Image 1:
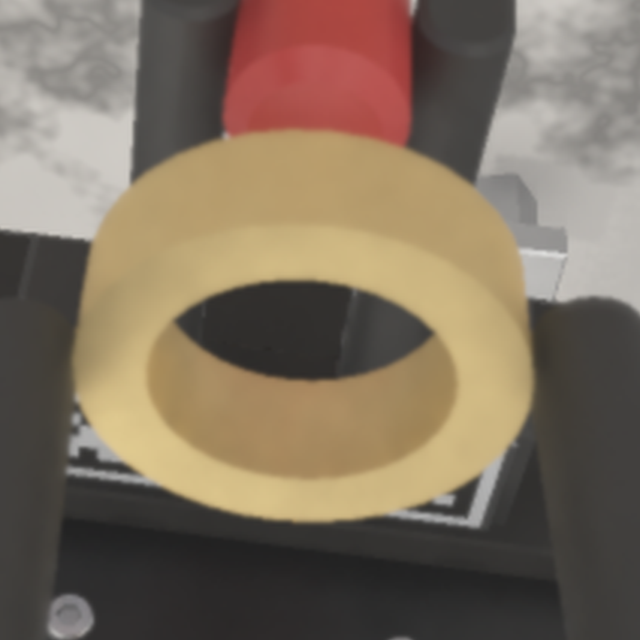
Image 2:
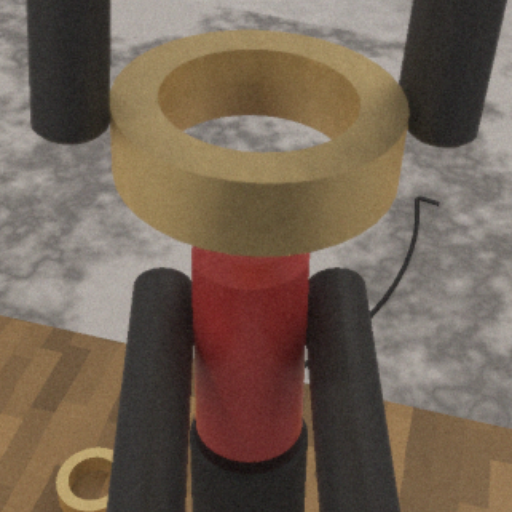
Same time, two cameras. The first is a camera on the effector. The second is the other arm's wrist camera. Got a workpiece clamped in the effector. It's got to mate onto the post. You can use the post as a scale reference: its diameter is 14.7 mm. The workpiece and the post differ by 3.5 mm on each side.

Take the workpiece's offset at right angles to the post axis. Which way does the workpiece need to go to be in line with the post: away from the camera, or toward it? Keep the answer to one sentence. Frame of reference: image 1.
It needs to go toward the camera.
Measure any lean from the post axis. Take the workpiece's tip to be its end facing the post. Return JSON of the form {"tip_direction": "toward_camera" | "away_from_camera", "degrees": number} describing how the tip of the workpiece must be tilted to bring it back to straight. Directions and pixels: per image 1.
{"tip_direction": "away_from_camera", "degrees": 4}
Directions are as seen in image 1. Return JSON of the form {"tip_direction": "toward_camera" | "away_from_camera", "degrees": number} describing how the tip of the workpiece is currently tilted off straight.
{"tip_direction": "toward_camera", "degrees": 4}
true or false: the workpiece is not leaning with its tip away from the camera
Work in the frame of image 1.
true
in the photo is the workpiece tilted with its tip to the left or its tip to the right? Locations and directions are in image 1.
left
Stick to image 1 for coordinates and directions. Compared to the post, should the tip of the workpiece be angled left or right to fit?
Right.
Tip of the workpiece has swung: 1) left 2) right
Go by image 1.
1
